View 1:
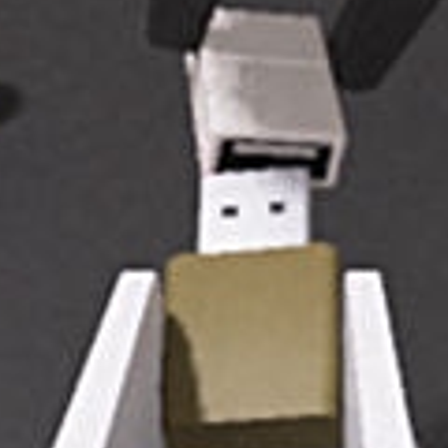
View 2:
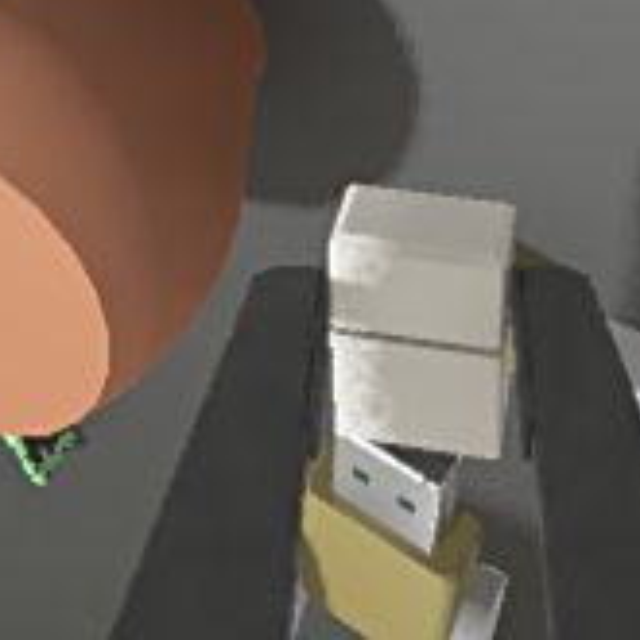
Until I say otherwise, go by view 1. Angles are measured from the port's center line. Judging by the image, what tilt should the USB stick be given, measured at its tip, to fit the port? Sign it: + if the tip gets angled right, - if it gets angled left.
-8°

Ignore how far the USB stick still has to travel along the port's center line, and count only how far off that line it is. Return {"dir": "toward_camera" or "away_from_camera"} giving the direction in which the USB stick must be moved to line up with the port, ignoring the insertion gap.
{"dir": "away_from_camera"}

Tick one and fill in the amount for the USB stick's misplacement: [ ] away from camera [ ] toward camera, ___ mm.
Toward camera, 1 mm

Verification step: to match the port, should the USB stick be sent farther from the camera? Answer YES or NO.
YES

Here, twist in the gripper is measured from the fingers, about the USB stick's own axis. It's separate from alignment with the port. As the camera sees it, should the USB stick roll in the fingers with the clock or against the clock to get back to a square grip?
with the clock

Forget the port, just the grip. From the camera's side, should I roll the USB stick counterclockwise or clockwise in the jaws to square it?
clockwise

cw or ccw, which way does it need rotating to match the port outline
cw

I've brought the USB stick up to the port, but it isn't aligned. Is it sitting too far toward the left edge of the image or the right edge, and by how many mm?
The left edge, 2 mm

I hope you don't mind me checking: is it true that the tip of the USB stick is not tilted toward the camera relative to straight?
No

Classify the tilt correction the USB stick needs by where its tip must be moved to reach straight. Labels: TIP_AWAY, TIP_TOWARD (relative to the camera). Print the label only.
TIP_AWAY

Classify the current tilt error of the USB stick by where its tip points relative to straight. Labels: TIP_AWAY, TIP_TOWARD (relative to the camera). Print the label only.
TIP_TOWARD
